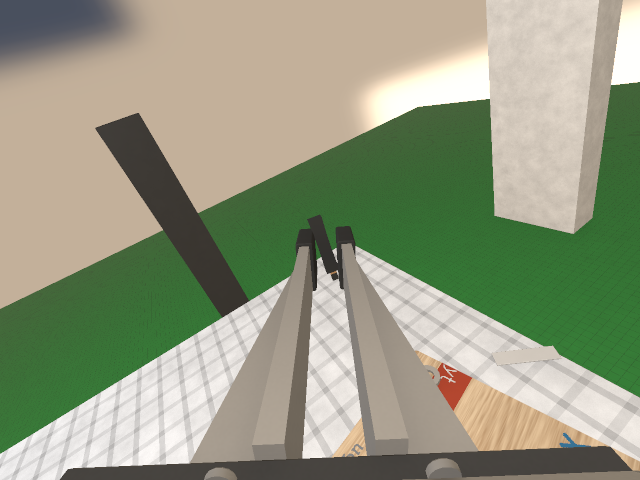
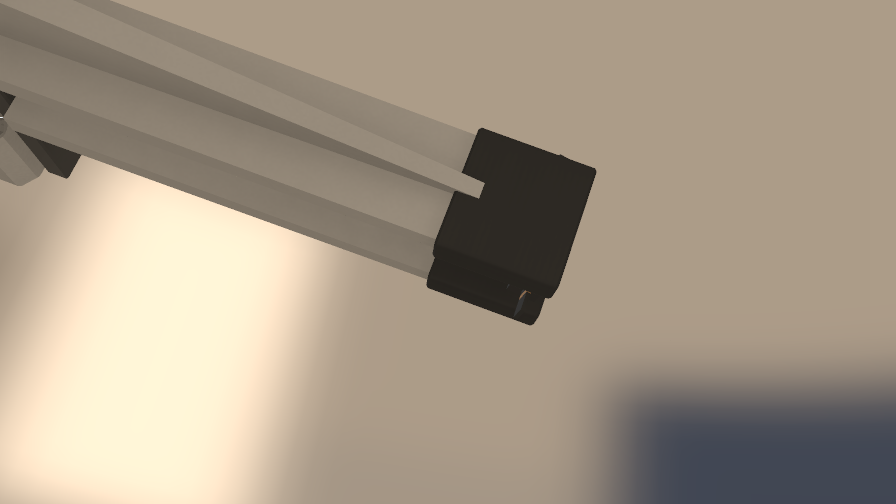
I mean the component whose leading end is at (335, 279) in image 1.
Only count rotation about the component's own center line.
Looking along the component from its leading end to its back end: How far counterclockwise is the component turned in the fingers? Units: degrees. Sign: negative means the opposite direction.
-10
